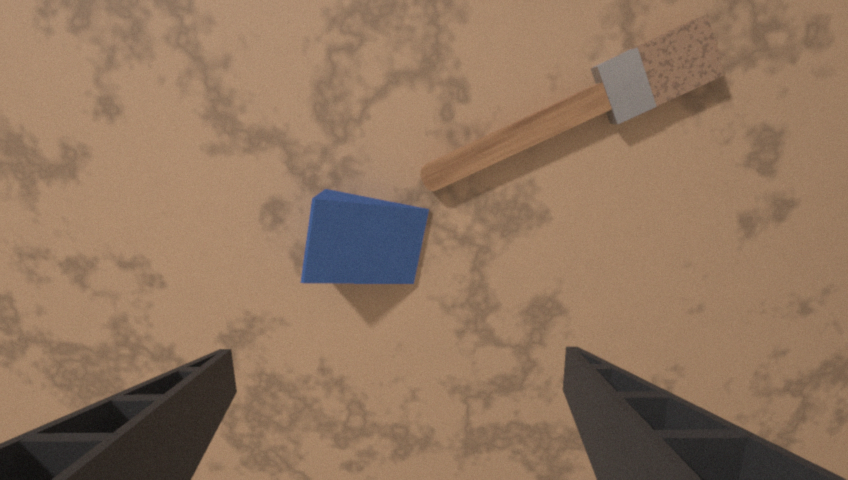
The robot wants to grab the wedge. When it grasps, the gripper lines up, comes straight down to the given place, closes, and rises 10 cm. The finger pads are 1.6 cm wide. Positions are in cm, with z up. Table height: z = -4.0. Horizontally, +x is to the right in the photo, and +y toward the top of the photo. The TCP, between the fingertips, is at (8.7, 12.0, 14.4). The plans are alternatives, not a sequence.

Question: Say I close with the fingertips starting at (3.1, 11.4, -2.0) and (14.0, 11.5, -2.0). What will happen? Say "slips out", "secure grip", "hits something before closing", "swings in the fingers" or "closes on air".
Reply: hits something before closing

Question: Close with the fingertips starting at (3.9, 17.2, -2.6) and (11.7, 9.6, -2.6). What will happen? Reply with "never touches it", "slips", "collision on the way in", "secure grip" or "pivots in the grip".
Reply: slips

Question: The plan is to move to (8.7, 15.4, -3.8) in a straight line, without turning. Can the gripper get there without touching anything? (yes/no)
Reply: no

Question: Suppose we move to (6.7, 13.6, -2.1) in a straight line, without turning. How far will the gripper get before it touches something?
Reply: All the way
